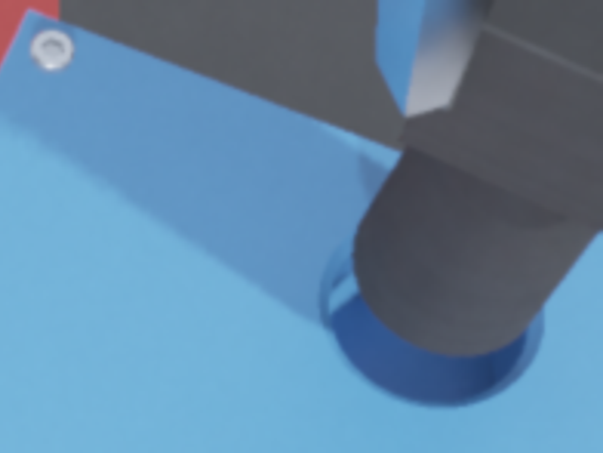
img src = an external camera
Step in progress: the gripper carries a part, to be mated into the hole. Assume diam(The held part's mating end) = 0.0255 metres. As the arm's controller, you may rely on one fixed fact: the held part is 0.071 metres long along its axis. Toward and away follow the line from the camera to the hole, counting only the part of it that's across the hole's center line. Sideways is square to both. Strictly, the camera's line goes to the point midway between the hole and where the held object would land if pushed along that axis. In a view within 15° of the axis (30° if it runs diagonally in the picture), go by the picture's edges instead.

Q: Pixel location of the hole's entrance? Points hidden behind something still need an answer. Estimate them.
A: (431, 307)

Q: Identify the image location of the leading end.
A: (443, 274)

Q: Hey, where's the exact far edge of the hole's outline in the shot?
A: (467, 229)

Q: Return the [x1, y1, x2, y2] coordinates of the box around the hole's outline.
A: [331, 220, 531, 396]

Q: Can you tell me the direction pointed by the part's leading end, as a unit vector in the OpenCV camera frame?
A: [-0.10, 0.34, 0.93]

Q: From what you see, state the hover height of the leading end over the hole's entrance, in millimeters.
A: 6.5 mm

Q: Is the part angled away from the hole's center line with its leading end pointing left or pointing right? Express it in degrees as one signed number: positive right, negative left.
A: -5

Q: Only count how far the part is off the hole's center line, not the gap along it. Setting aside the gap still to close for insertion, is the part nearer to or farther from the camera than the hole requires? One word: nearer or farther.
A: farther

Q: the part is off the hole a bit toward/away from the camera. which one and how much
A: away, 1.3 mm
